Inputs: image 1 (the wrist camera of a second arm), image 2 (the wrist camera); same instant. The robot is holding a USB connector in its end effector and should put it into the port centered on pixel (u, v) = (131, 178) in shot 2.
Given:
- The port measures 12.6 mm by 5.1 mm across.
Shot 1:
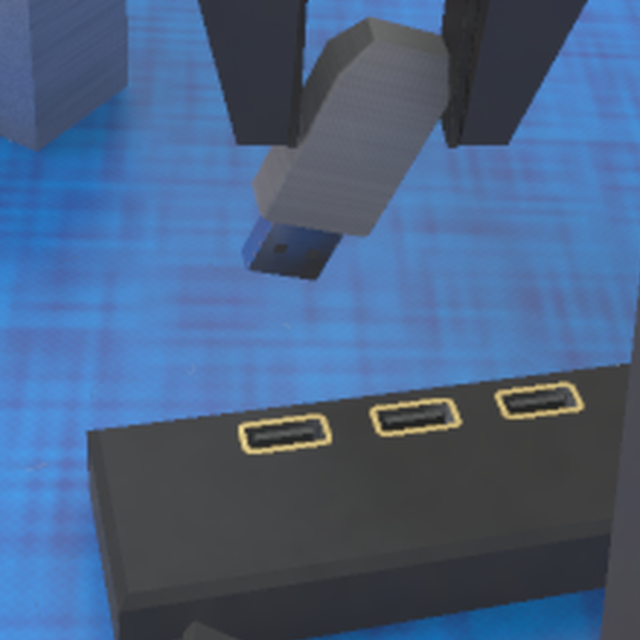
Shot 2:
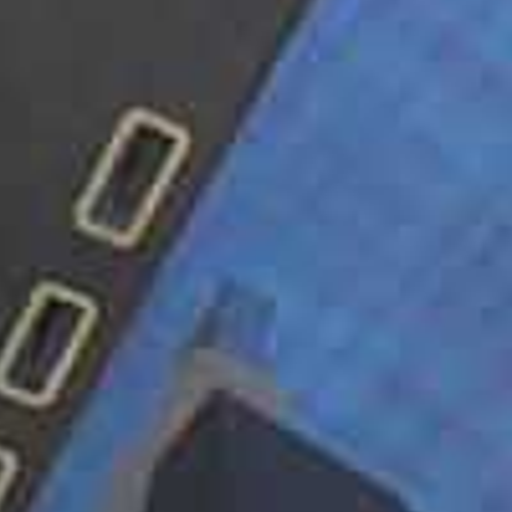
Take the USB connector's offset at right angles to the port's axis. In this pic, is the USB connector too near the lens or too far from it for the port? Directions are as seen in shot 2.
Too far

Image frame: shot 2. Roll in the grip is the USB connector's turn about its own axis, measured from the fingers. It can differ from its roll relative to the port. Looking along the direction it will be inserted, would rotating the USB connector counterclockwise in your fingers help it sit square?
No

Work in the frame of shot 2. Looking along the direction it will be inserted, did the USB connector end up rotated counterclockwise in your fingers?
Yes

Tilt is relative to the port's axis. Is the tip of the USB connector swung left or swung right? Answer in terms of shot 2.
It's swung right.

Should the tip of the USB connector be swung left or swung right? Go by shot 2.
It should be swung left.

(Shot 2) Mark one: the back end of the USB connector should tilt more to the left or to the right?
right

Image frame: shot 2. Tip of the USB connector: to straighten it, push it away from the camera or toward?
Away

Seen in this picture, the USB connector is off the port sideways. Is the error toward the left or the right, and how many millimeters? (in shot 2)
Toward the right, 7 mm

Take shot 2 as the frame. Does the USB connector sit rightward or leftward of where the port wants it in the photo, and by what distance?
Rightward, 7 mm
